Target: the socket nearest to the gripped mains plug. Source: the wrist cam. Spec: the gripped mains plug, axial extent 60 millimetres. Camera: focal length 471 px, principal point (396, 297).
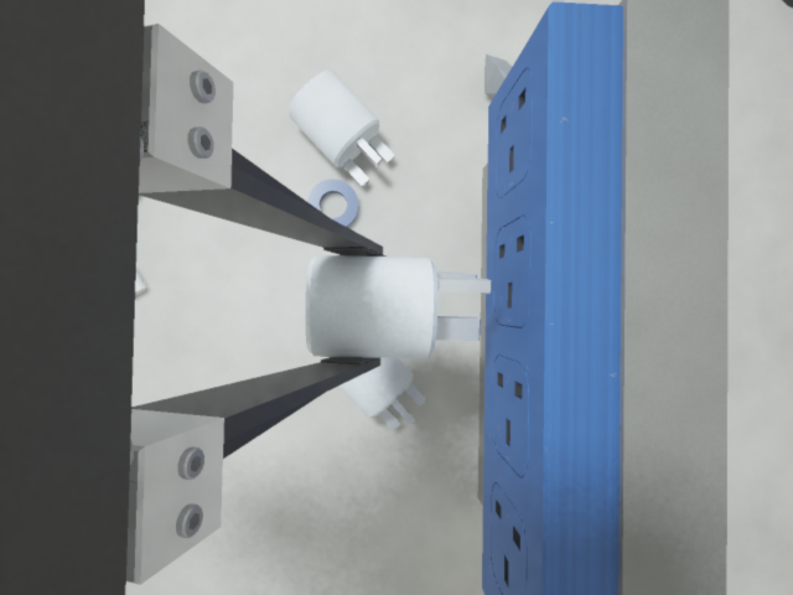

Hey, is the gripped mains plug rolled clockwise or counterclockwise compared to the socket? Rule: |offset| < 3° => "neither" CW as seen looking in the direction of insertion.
Clockwise

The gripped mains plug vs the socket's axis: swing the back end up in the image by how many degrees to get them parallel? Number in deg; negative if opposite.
0
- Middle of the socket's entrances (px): (510, 274)
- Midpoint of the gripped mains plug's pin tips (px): (480, 308)
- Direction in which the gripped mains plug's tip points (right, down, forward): [1.00, 0.02, 0.06]
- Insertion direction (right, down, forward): [1.00, 0.02, 0.06]
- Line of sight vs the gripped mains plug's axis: 76°
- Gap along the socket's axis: 11 mm
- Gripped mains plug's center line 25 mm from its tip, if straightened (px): (410, 307)
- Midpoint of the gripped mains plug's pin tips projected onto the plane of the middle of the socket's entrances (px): (509, 308)
